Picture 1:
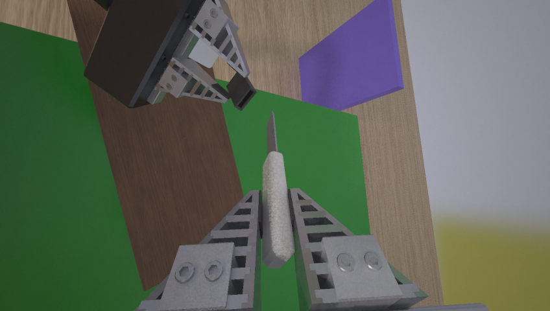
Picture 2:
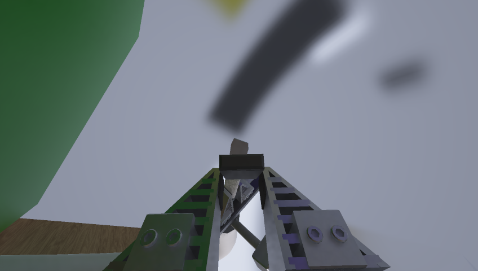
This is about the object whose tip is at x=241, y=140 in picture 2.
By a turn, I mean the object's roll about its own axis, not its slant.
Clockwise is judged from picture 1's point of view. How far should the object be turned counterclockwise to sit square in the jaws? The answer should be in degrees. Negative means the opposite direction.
23.0
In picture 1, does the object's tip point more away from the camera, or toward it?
away
